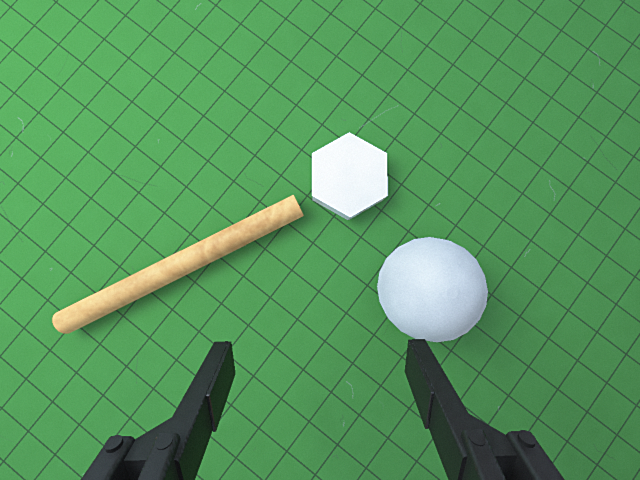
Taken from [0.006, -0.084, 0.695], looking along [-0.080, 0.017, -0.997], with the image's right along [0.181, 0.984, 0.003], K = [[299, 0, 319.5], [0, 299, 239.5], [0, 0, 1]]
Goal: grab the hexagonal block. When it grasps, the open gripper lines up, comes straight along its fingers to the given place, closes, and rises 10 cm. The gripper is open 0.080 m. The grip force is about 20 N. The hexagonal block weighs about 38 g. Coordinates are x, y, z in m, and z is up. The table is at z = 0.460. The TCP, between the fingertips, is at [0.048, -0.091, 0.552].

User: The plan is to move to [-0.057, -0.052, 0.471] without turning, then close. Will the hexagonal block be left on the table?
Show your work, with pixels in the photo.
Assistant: Open fingertips: [293, 176] and [397, 175]
Their height above the table: 0.011 m
Way in: clear.
The fingers overlap it by 0.009 m from their tips.
Width at the pads: 0.056 m
Once gripped, the pads press on it head-on.
Weight: about 38 g
Center of mass: [348, 177]
The pads can hold that.
Answer: No.

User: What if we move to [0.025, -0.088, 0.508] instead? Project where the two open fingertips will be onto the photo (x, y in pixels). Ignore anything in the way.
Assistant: [253, 297] and [383, 296]
